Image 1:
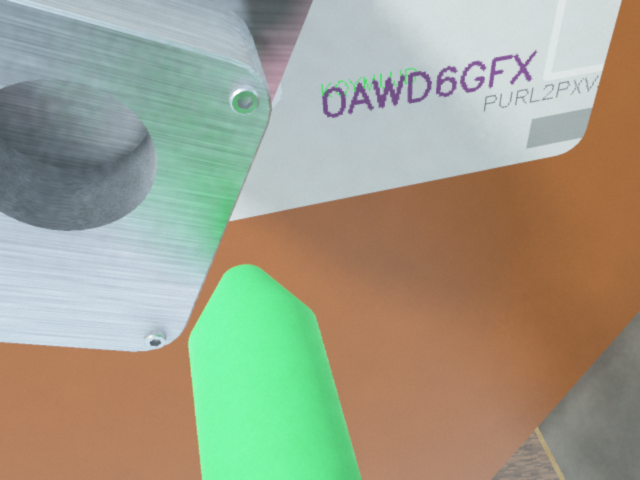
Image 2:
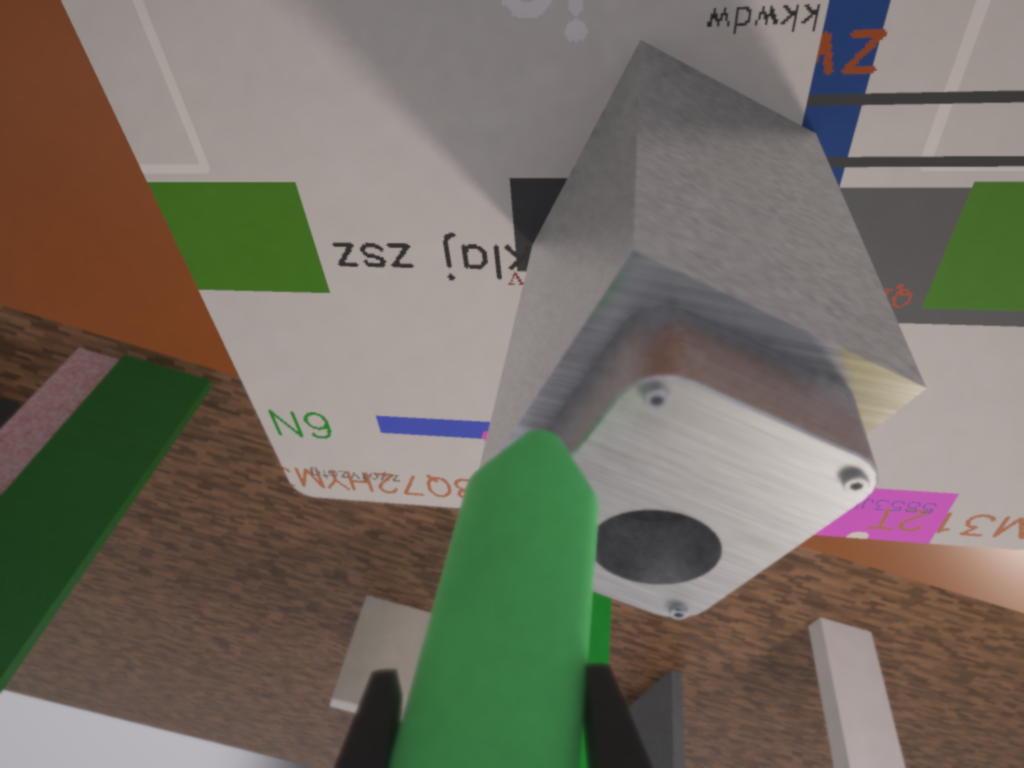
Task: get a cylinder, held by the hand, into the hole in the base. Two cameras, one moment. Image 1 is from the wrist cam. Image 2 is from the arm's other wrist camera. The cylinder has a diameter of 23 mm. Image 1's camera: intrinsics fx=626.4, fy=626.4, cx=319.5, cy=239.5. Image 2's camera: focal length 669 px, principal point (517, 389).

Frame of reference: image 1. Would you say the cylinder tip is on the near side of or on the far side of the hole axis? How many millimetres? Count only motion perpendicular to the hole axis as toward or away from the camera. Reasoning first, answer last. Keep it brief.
Image 1: tip at (243, 279), hole at (62, 162)
Image 2: tip at (541, 446), hole at (654, 549)
Let g be the gap along the axis, d the offset away from image 1's camera, and s the offset to the right in image 1
s ≈ 28.7 mm
In image 1 it looks 17.1 mm out along the axis: 0.59 g + 0.79 d - 0.19 s = 17.1
In image 2 it looks -17.8 mm out along the axis: 0.83 g - 0.54 d - 0.15 s = -17.8
Solving: g = 1.6 mm, d = 27.4 mm
Answer: far side, 27.4 mm
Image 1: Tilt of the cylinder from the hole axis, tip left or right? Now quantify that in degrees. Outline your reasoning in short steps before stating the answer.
Tip at (243, 279)
30 mm back along its center line: (270, 419)
If it were straight, that would be at (268, 415)
The difference has a component of 2.5 px right
At about 6.24 px/mm, that's 2.5 / 6.24 = 0.4 mm
Its tail end leans asin(0.4 / 30) = 1° that way, so its tip points left
Answer: left, 1 deg
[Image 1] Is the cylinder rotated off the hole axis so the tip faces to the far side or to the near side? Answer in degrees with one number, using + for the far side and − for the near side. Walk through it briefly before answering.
If it were straight, the cylinder would be seen about 47° from end-on
It's seen about 49° from end-on
Its tail end leans 49 - 47 = 2° to the far side, so its tip points to the near side
Answer: -2
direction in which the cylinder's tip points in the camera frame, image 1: [-0.23, -0.70, 0.67]
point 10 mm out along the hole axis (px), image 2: (654, 591)
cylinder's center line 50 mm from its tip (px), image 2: (493, 719)
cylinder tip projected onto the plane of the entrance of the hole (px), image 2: (542, 440)
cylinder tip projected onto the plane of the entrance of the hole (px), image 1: (242, 274)
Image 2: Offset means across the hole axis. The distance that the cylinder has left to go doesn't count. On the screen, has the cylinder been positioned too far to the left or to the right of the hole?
It has been positioned too far to the left.
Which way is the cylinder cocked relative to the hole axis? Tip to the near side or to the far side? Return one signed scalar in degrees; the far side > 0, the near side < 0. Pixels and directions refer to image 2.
3
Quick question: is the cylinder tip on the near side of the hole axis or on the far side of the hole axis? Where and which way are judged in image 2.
near side
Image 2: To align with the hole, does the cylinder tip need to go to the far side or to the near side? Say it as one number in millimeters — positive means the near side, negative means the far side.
-32.1
